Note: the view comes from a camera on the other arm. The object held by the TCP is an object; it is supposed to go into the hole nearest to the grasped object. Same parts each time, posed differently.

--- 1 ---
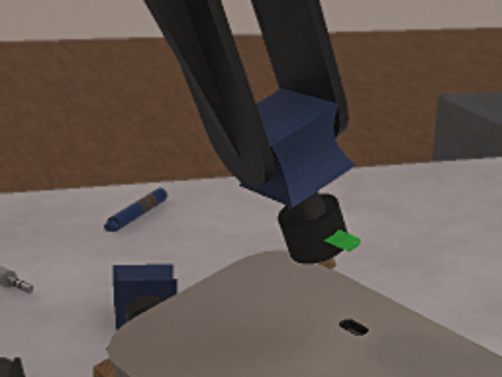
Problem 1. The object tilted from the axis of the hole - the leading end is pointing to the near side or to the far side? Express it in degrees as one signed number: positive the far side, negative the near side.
1
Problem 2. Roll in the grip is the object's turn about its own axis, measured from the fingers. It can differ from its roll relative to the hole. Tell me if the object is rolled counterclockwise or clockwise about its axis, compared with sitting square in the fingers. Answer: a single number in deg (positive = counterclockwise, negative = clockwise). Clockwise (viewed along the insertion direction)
0
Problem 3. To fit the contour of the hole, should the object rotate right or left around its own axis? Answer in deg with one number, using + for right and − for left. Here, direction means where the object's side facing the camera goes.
0
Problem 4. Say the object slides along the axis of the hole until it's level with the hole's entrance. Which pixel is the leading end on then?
[338, 325]

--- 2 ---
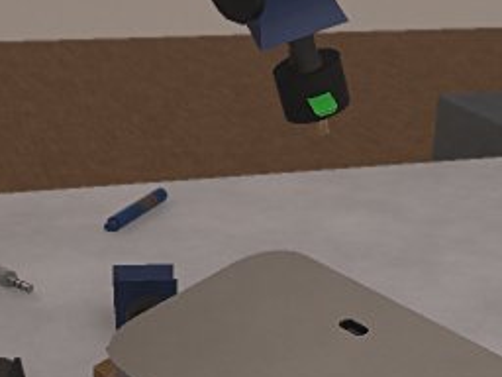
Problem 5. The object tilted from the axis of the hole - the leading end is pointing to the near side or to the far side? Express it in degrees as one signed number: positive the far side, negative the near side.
-1
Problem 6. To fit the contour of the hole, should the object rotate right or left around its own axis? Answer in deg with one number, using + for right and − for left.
25
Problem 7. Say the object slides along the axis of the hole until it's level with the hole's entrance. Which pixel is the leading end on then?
[361, 325]
